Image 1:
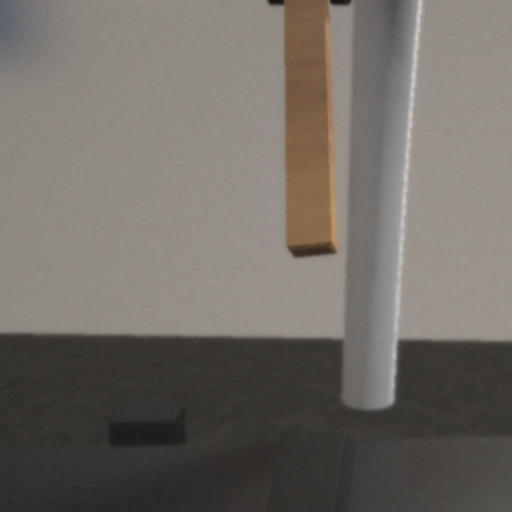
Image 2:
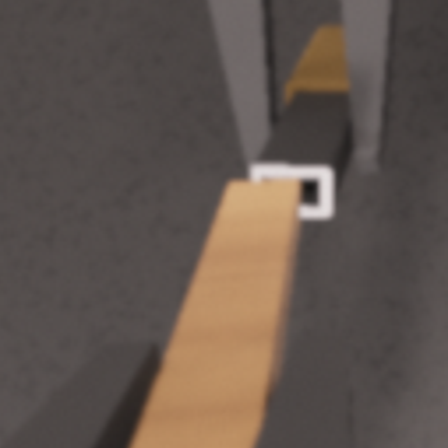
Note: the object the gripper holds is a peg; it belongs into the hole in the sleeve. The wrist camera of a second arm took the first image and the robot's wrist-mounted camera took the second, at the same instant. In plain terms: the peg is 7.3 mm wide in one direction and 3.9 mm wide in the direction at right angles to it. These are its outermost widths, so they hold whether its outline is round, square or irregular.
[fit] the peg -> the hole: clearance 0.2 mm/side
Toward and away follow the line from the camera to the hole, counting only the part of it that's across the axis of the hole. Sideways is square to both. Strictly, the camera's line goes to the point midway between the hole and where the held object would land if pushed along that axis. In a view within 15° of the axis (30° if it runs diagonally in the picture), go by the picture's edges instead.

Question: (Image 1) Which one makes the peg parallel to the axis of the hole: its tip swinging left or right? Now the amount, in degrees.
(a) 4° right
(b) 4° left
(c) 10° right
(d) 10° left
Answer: d

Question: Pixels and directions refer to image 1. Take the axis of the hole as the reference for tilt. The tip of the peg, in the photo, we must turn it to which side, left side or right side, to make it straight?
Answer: left

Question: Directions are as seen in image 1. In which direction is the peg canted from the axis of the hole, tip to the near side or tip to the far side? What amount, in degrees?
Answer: 5° to the far side

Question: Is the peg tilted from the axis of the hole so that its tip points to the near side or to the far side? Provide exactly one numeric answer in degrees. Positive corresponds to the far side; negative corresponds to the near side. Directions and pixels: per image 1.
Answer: 5

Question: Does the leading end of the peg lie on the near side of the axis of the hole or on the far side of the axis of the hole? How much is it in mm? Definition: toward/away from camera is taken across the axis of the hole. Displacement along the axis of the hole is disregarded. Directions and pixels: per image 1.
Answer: 9 mm to the near side
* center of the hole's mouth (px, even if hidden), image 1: (320, 438)
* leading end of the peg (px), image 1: (312, 252)
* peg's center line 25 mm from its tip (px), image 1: (309, 121)
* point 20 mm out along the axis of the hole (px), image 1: (338, 326)
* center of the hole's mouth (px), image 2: (291, 191)
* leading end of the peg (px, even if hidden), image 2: (265, 196)
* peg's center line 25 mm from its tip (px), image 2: (249, 262)
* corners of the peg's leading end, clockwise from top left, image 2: (235, 185), (294, 180), (296, 206), (236, 212)
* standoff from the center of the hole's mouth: 28 mm
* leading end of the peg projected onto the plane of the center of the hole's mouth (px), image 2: (307, 112)
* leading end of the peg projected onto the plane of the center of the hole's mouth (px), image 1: (280, 415)

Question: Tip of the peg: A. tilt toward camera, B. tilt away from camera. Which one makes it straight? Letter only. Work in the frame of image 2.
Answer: A
